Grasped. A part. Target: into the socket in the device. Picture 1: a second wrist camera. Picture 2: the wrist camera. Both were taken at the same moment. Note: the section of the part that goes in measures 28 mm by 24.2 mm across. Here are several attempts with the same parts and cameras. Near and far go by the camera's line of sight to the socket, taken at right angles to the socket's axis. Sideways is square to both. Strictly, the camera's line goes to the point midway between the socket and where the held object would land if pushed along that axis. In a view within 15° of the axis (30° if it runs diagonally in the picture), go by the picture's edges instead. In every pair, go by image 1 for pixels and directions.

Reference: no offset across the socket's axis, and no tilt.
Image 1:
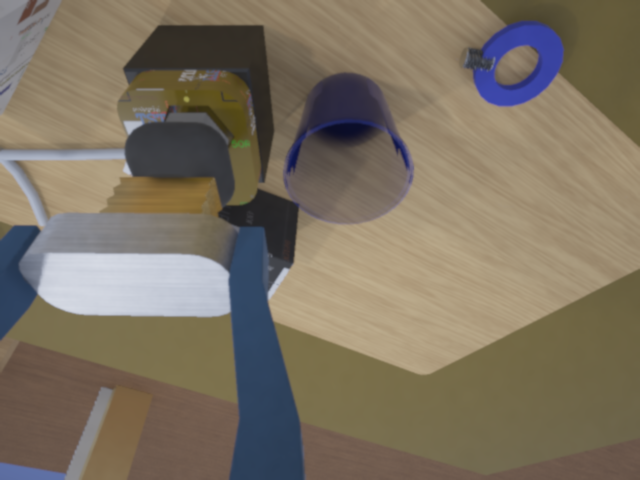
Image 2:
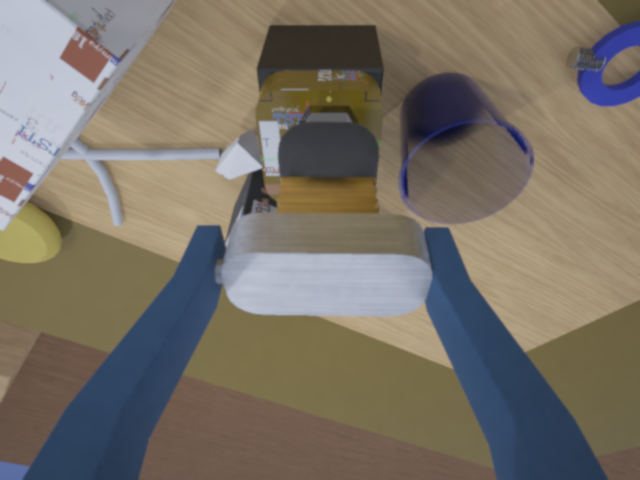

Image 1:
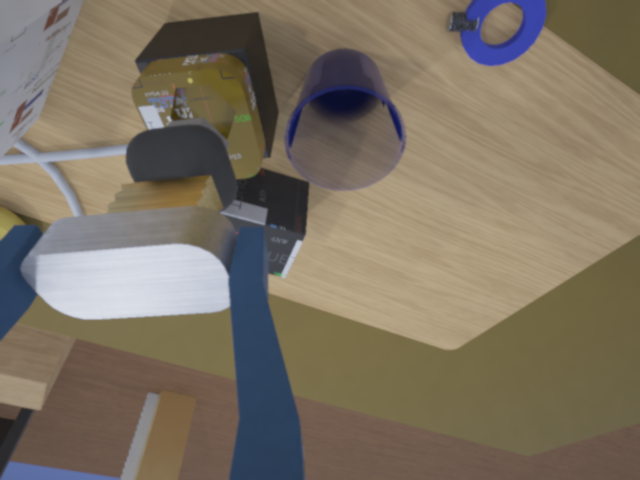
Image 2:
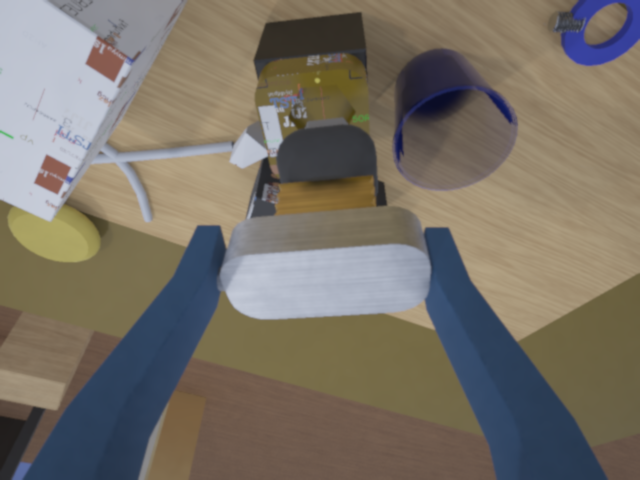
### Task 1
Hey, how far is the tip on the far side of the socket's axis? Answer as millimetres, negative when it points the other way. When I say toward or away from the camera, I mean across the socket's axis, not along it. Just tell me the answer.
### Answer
-2.4

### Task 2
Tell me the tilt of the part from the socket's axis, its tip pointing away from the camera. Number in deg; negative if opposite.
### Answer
2
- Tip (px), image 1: [197, 144]
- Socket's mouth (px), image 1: [202, 114]
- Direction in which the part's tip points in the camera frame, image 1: [0.03, -0.69, 0.72]

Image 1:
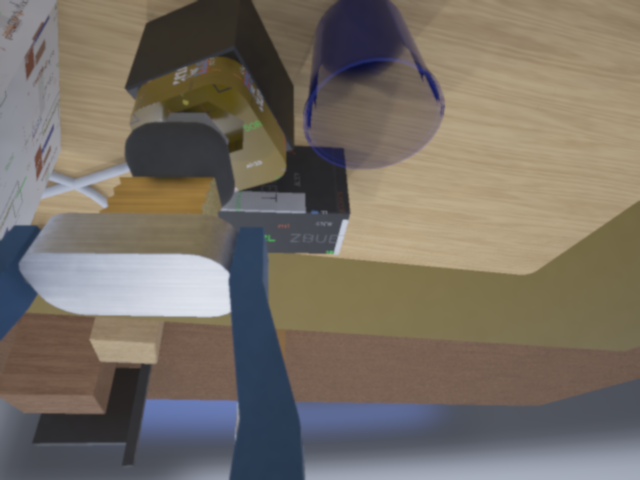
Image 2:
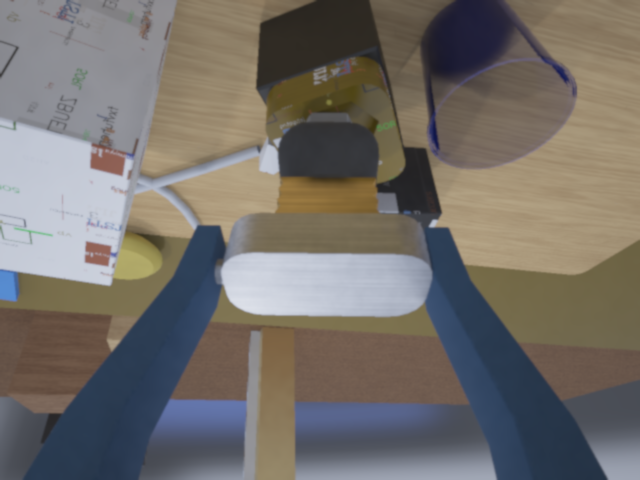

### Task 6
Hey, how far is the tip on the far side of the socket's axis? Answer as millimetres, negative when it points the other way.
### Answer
2.4

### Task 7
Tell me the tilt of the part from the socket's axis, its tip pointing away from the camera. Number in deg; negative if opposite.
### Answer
9
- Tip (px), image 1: [195, 138]
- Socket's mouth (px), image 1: [209, 132]
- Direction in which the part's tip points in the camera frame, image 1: [0.02, -0.72, 0.69]
